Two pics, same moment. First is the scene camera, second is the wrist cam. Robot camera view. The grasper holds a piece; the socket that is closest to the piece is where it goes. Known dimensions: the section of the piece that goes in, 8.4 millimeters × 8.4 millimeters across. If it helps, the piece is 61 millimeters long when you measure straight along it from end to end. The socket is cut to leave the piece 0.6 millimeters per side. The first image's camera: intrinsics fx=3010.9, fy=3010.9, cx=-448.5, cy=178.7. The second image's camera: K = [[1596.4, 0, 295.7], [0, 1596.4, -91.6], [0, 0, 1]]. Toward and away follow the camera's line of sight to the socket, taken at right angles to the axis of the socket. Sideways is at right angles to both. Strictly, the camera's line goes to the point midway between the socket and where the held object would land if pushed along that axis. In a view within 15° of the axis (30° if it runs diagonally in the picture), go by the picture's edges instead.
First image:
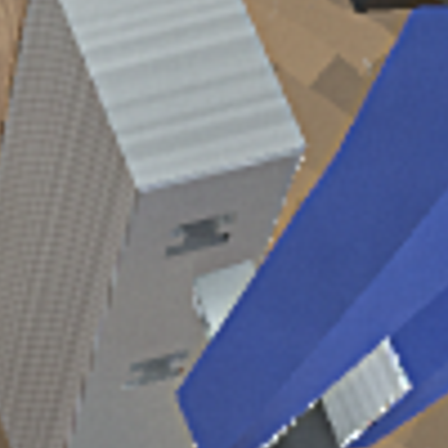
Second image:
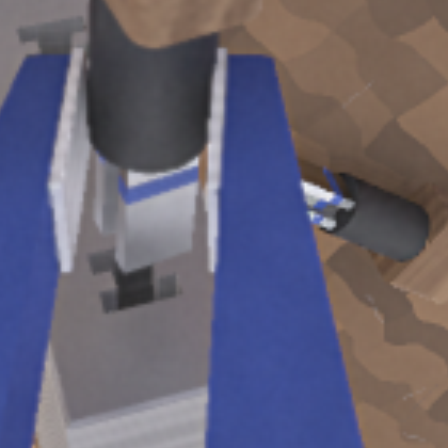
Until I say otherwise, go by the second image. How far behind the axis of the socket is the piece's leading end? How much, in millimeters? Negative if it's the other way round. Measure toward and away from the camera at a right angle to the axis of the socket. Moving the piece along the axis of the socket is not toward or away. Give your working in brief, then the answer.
The second image: leading end at (142, 237), socket at (134, 274)
The first image: leading end at (222, 282), socket at (200, 235)
Let g be the gap along the axis, d the offset away from the second image's camera, and s the offset to the right in the second image
s ≈ 1.1 mm
In the second image it looks 4.1 mm out along the axis: 0.66 g + 0.75 d = 4.1
In the first image it looks 7.2 mm out along the axis: 0.92 g + 0.34 d - 0.2 s = 7.2
Solving: g = 9.0 mm, d = -2.4 mm
=> -2.4
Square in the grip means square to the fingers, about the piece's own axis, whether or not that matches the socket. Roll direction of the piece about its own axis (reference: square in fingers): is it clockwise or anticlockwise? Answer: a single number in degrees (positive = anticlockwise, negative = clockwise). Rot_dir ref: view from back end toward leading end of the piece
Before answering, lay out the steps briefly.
Across its leading end, its midline runs from (110, 248) to (174, 226)
Square in the fingers, that would run from (107, 234) to (177, 239)
So it's rolled about 28° anticlockwise
=> 28
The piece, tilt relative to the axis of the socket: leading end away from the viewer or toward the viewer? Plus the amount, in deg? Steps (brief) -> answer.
If it were straight, the piece would be seen about 43° from end-on
It's seen about 40° from end-on
Its back end leans 43 - 40 = 3° toward the viewer, so its leading end points away from the viewer
=> away, 3°
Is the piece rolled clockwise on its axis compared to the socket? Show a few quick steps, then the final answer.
Across its leading end, its midline runs from (110, 248) to (174, 226)
Matched to the socket, that would run from (108, 243) to (176, 230)
So it's rolled about 10° anticlockwise
=> no
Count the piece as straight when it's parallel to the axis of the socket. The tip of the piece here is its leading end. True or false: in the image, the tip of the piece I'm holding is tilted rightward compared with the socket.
False
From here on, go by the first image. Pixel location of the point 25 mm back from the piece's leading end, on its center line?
(282, 438)
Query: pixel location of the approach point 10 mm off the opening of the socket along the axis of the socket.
(226, 296)
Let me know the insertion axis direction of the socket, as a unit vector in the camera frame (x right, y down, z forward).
[-0.25, -0.84, 0.48]
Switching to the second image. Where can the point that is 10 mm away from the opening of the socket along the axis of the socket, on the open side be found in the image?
(131, 216)
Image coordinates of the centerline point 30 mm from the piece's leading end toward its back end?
(153, 48)
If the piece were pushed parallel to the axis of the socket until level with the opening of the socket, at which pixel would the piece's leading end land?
(144, 289)
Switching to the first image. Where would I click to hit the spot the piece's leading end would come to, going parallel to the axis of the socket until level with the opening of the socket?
(199, 227)
